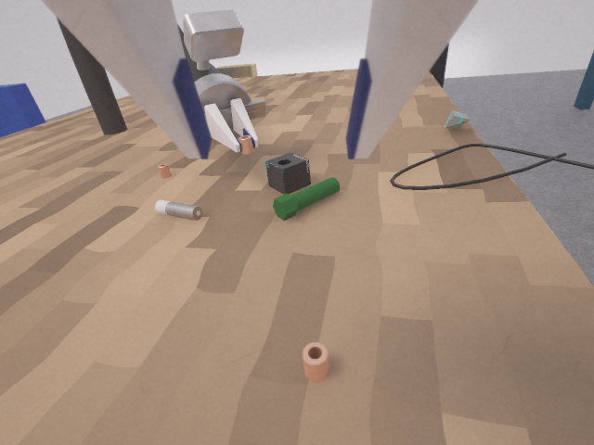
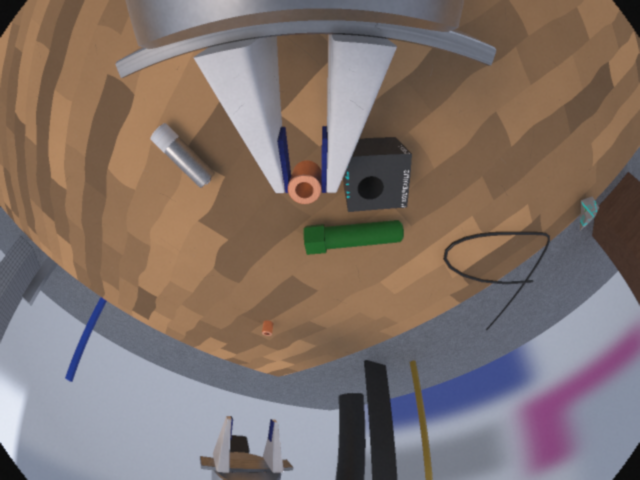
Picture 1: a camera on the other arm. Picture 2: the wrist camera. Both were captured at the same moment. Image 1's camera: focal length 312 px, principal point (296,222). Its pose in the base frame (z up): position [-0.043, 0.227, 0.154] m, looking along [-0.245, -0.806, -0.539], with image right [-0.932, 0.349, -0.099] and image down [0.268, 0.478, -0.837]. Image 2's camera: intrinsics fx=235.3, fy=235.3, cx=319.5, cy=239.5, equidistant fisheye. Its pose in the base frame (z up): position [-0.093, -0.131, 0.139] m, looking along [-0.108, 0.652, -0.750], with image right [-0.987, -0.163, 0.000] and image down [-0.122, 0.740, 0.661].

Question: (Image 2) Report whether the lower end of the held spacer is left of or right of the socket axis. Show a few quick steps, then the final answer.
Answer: Leading end at (307,174), socket at (370,188)
Gap along the axis ≈ 15.8 mm
Pushed straight in, it lands at (308,160)
Its miss has a component of 56.4 px left
Scale that way ≈ 1.96 px/mm
Offset = 56.4 / 1.96 = 28.8 mm
Final answer: left
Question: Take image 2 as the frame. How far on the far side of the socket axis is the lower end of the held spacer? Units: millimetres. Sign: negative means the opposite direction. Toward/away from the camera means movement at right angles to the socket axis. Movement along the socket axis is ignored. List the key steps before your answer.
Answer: Image 2: leading end at (307,174), socket at (370,188)
Image 1: leading end at (248,152), socket at (284,162)
Let g be the gap along the axis, d the offset away from image 2's camera, and s the offset to the right in image 2
s ≈ -28.8 mm
In image 2 it looks -15.4 mm out along the axis: 0.51 g + 0.84 d + 0.19 s = -15.4
In image 1 it looks 14.7 mm out along the axis: 0.93 g - 0.29 d + 0.22 s = 14.7
Solving: g = 15.9 mm, d = -21.5 mm
Final answer: -21.5
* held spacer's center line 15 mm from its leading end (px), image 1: (245,137)
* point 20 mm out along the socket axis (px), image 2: (378,209)
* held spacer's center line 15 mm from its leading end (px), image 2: (304,189)
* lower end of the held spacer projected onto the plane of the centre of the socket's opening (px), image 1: (250,166)
